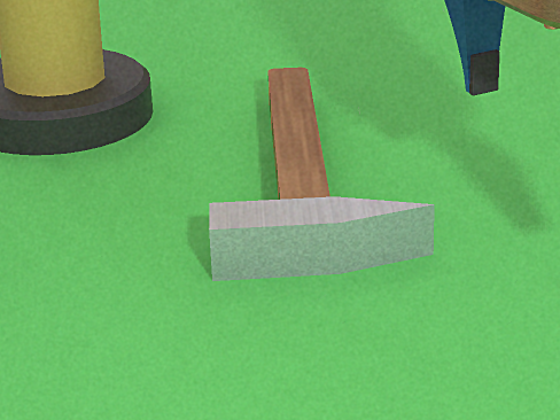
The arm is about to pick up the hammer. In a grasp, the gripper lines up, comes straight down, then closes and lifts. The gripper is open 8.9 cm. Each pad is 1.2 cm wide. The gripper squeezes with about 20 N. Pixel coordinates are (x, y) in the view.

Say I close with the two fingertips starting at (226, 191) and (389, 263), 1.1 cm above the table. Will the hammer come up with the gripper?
Yes.
